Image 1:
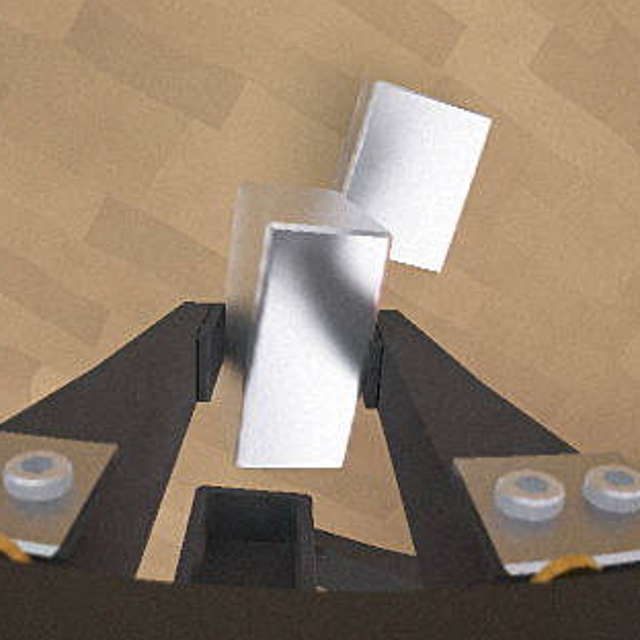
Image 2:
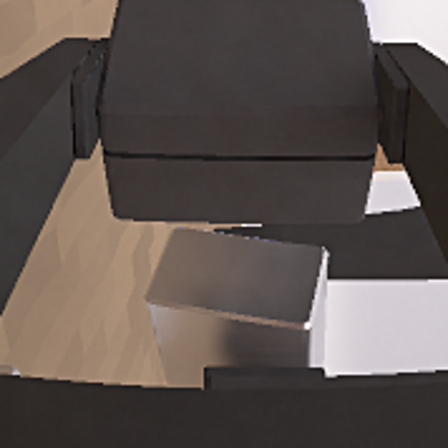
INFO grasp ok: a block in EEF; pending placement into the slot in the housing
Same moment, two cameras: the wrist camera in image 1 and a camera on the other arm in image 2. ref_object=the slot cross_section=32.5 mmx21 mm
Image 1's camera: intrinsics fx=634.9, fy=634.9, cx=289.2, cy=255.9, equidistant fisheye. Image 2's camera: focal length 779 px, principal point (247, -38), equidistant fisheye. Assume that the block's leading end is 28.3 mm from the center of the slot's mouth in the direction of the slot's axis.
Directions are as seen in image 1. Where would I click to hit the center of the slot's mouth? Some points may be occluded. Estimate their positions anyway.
(249, 538)
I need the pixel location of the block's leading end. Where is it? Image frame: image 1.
(274, 421)
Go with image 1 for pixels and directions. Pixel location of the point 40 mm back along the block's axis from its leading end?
(307, 212)
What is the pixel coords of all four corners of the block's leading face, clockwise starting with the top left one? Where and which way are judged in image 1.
(217, 381), (303, 384), (342, 467), (237, 468)
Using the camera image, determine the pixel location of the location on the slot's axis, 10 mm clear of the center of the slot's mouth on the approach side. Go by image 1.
(252, 499)
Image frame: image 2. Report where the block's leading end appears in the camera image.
(237, 273)
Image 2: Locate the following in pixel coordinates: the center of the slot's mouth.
(239, 160)
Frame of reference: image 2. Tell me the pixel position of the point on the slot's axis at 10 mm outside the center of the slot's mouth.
(238, 199)
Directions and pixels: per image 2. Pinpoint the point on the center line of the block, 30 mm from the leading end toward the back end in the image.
(246, 357)
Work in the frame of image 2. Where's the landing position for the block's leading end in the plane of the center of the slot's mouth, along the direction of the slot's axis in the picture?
(239, 174)
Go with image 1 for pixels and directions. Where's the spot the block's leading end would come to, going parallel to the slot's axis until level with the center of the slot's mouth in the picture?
(264, 539)
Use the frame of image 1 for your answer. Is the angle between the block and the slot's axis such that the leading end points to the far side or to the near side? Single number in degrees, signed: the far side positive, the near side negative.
3.8
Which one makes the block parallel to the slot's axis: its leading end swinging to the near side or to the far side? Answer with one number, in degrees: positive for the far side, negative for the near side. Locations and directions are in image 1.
-3.8
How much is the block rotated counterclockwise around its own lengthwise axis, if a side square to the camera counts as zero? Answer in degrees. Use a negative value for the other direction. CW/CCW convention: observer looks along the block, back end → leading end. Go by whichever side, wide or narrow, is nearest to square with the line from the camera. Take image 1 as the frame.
15.7
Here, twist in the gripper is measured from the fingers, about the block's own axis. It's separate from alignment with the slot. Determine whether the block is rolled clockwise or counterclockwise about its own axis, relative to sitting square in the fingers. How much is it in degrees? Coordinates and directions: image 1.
counterclockwise, 13.2 deg
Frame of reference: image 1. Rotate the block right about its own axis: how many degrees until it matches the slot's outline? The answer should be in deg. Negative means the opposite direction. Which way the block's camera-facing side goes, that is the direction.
-13.0
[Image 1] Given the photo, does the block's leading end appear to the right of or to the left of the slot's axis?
right
